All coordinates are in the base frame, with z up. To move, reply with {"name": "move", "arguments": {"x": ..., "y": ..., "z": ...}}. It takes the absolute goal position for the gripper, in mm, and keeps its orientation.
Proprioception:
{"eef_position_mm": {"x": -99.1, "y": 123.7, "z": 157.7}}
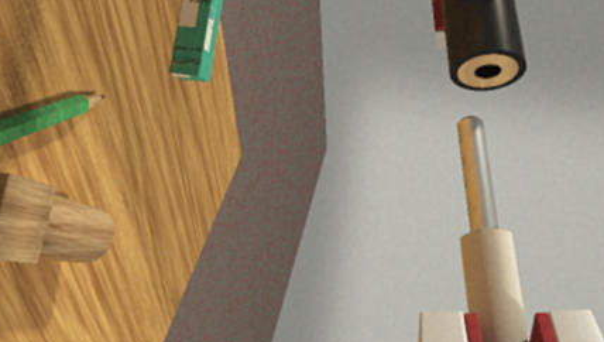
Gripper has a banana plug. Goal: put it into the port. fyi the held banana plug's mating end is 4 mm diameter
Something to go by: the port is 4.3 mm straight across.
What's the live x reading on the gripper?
-99.1 mm
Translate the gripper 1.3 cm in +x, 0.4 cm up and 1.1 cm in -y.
{"name": "move", "arguments": {"x": -86.1, "y": 112.7, "z": 161.7}}
